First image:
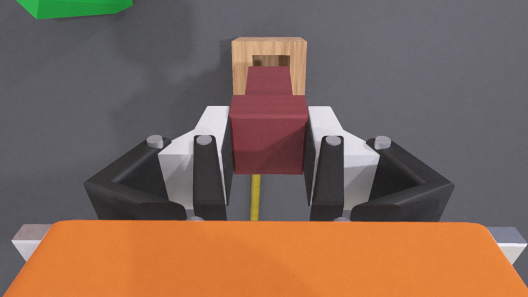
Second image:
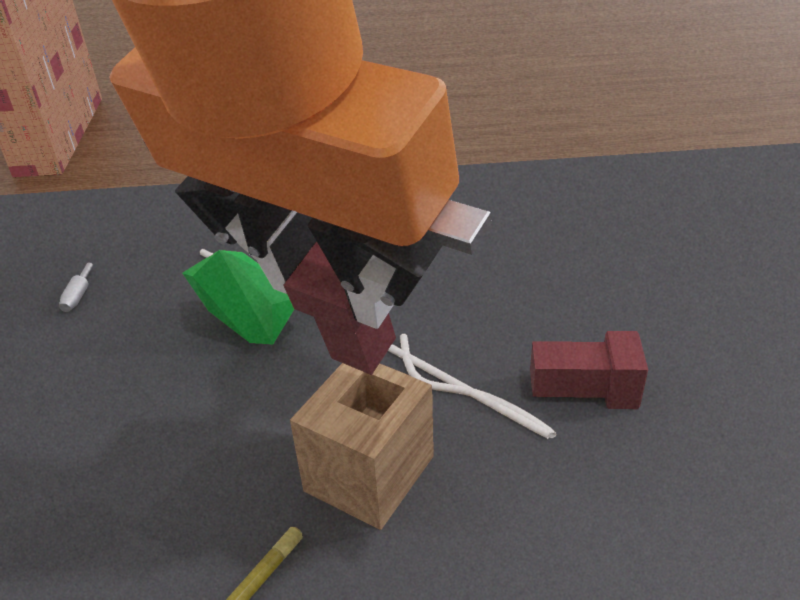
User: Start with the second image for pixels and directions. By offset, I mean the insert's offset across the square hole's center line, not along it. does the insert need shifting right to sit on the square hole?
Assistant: yes

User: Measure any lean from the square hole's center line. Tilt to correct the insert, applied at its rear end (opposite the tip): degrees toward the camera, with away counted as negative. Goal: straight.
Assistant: -12°

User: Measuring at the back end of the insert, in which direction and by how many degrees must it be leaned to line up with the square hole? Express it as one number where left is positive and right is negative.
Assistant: -8°

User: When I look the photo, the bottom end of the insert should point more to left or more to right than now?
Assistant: left

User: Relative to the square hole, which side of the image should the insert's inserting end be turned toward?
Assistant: Left
